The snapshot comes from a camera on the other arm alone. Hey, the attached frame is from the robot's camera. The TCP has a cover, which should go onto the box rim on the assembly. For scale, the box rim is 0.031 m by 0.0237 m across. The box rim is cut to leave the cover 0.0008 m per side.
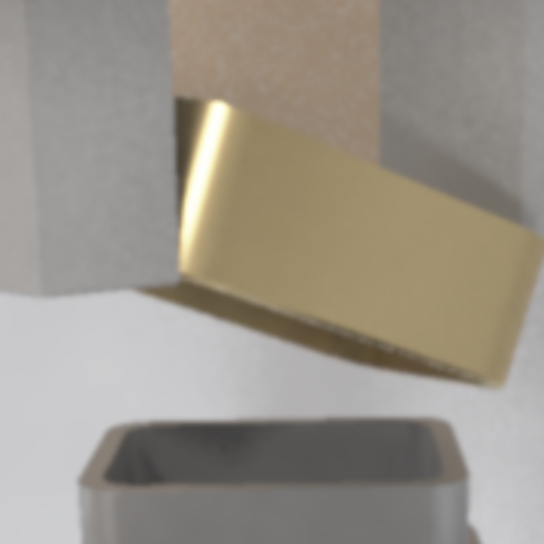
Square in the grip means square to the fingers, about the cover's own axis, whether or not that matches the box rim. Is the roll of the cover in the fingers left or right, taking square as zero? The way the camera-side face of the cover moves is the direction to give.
left
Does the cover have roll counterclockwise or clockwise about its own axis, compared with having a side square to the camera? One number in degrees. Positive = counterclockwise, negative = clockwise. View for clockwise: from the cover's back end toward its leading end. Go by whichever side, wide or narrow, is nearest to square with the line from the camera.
26
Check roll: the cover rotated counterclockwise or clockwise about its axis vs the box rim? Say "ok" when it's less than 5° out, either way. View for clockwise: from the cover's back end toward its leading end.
counterclockwise
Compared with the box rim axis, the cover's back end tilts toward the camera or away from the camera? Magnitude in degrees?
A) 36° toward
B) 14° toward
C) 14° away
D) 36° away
C
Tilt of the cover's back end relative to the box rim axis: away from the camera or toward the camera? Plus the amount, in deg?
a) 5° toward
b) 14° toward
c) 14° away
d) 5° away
c
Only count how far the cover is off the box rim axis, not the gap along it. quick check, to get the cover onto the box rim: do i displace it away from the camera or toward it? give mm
toward the camera, 5.1 mm
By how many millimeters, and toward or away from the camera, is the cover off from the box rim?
5.1 mm away from the camera.
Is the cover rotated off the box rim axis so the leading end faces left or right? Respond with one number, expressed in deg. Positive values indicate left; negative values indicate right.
18
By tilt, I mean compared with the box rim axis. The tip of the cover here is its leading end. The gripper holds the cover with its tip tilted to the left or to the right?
The tip is tilted to the left.
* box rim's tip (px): (275, 450)
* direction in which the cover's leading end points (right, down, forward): [-0.28, 0.96, 0.07]
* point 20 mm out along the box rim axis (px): (269, 208)
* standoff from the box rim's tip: 9.8 mm
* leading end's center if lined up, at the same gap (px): (273, 335)
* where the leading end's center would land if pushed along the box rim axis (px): (276, 436)
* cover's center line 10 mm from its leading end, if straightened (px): (270, 205)
